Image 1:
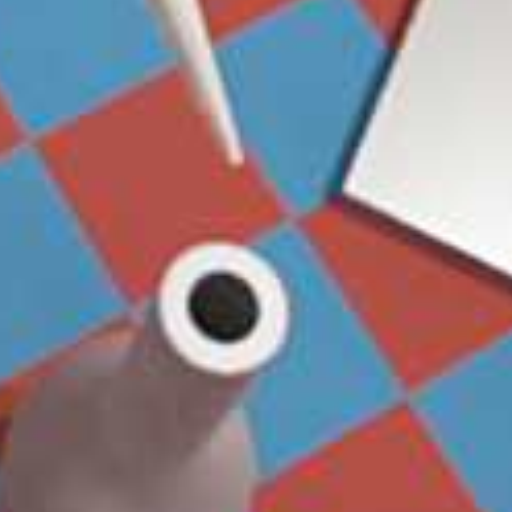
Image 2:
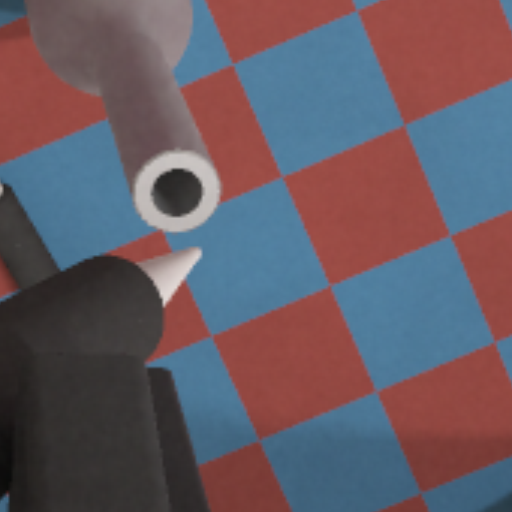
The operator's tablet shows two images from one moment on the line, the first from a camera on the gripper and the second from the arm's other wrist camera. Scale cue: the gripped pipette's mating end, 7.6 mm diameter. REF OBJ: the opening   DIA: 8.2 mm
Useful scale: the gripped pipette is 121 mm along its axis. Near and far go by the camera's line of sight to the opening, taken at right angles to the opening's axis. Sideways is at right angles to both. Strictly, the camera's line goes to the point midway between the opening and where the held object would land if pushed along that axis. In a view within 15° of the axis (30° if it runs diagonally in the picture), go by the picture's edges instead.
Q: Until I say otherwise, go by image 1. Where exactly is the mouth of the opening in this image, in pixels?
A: [223, 306]
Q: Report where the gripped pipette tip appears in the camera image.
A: [233, 158]
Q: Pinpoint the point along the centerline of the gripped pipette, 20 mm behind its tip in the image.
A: [180, 25]
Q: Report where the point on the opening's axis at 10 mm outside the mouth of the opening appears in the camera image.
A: [238, 281]
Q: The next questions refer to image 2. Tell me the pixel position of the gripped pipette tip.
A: [195, 252]
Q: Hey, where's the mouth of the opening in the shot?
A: [177, 192]
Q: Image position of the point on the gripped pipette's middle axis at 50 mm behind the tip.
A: [117, 307]
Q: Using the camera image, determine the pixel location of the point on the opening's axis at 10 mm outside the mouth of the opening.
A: [188, 222]
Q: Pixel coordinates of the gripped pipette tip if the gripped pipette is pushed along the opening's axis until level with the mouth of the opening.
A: [159, 154]
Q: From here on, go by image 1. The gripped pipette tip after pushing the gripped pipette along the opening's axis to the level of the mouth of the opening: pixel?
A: [188, 249]
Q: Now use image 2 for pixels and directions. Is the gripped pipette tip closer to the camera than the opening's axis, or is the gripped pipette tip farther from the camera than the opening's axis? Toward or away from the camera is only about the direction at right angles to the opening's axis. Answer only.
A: Closer
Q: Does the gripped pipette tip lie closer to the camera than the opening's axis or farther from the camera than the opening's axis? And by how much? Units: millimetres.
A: Closer, 7 mm
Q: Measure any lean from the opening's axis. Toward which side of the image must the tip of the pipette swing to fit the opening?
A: Left
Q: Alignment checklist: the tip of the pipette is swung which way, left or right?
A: right
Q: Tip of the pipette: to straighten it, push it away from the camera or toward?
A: Toward
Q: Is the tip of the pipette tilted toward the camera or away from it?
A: away
